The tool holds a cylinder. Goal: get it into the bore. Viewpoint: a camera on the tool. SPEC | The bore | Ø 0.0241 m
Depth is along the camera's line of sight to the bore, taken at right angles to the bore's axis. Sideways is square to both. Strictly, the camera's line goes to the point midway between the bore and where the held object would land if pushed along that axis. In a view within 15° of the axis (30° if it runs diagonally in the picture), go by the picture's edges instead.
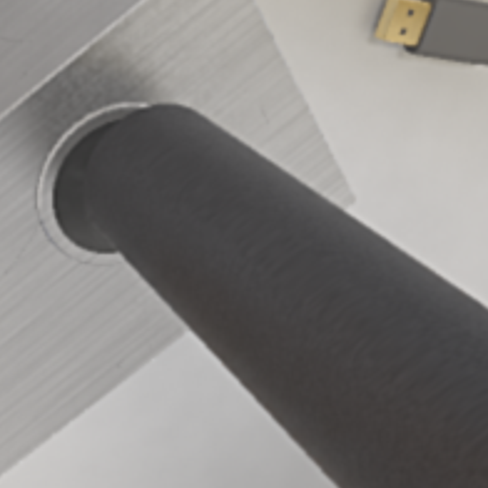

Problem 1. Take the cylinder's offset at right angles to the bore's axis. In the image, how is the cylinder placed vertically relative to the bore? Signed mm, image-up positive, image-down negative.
+5 mm
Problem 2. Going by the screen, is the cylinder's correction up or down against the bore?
The correction is down on the screen.
